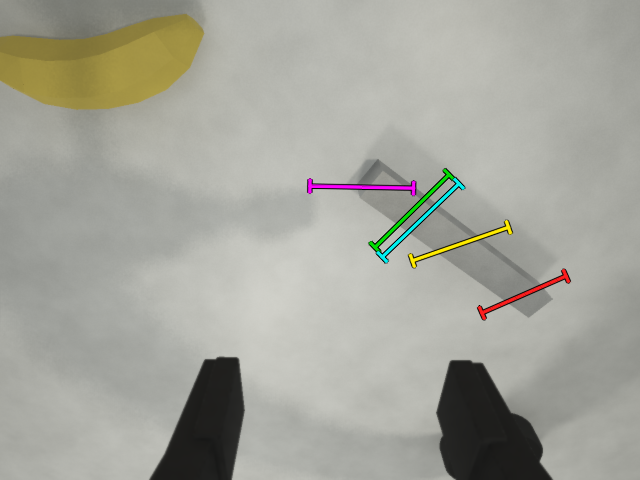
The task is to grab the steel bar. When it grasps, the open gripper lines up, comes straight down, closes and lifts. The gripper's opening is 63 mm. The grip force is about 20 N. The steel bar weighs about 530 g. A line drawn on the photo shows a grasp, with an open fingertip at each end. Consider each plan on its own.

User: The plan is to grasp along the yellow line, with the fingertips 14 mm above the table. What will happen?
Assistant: It's held firmly, and lifts cleanly.

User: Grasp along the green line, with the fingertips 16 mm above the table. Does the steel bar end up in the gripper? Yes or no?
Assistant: Yes
